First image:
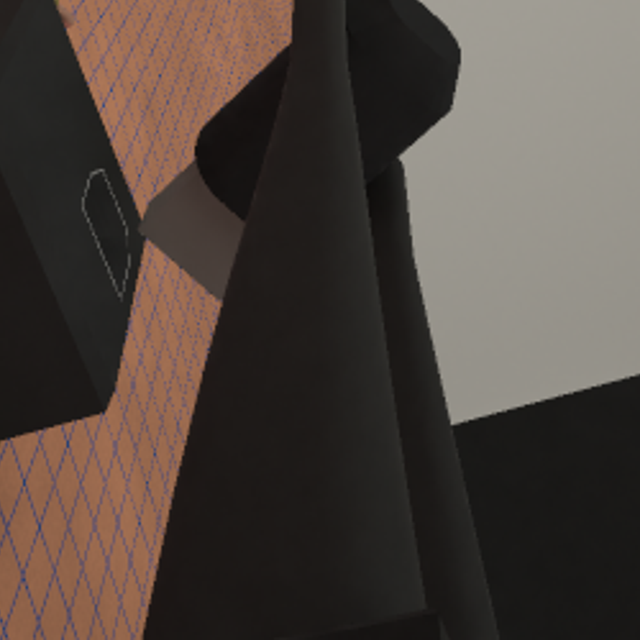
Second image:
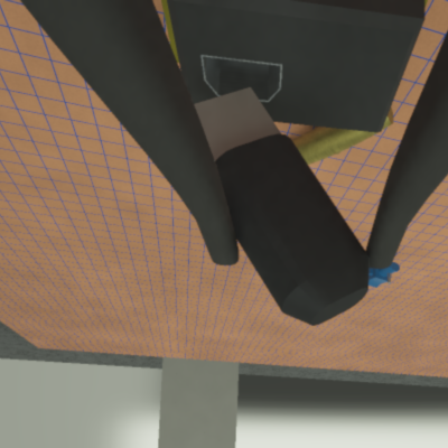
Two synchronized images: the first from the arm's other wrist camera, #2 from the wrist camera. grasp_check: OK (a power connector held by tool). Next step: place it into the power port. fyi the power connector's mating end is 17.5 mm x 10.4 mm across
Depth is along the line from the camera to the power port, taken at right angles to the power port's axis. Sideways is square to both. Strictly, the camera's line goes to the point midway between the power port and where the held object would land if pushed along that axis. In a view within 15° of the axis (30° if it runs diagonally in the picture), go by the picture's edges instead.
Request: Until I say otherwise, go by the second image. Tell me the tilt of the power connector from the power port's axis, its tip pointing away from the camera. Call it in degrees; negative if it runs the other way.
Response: 8.7
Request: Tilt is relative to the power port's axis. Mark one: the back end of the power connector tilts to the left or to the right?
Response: right
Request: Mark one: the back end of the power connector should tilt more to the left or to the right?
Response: left
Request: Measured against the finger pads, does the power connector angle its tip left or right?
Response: Left
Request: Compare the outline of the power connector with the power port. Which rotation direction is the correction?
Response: Counterclockwise
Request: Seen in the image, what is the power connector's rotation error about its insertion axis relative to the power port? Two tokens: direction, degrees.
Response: clockwise 6.1
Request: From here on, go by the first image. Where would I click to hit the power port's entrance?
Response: [108, 225]
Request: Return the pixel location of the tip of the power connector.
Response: [186, 242]
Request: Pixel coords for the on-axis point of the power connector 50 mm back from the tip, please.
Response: [398, 48]
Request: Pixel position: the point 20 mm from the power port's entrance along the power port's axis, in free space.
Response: [226, 193]
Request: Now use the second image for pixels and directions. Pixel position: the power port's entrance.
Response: [242, 80]
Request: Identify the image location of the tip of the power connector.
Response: [216, 115]
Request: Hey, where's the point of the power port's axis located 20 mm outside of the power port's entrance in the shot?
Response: [239, 155]
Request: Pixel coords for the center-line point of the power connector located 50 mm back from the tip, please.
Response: [326, 285]
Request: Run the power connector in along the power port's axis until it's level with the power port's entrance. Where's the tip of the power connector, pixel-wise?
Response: [218, 72]
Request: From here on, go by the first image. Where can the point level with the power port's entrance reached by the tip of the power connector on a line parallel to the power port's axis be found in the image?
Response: [118, 261]
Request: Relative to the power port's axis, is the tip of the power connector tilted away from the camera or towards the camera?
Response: Away
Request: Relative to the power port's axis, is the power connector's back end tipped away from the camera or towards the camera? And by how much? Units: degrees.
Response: Towards, 24.9°
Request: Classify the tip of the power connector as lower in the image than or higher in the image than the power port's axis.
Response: Lower
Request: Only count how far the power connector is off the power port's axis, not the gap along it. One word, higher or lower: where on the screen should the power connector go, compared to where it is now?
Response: higher
